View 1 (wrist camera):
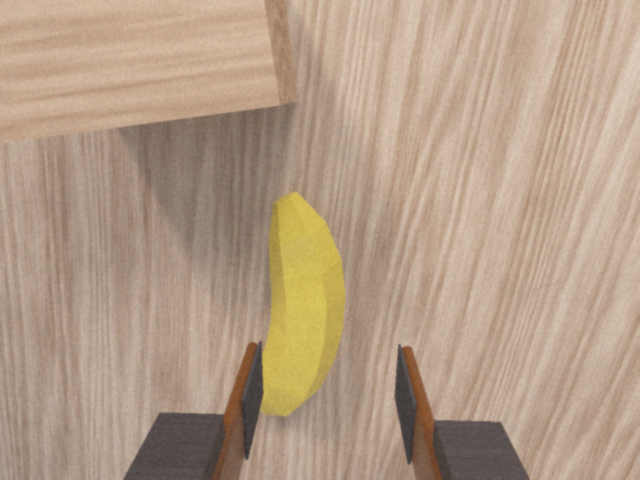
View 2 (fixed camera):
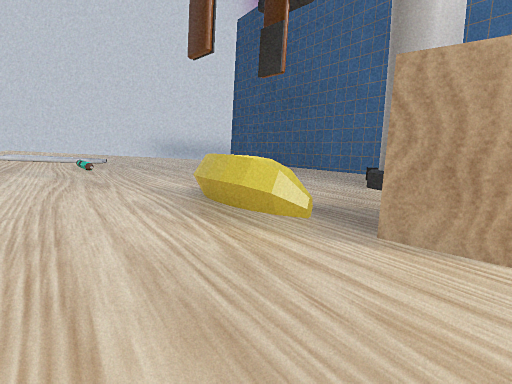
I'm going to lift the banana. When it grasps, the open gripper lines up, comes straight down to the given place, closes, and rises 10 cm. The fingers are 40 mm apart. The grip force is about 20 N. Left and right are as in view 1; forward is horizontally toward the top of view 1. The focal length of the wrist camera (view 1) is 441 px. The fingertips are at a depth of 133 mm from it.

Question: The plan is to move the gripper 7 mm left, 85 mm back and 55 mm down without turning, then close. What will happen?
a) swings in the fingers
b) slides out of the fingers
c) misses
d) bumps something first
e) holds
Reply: c

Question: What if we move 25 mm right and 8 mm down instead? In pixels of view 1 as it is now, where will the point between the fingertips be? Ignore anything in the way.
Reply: [408, 355]

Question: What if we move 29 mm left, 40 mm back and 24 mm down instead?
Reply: [253, 419]
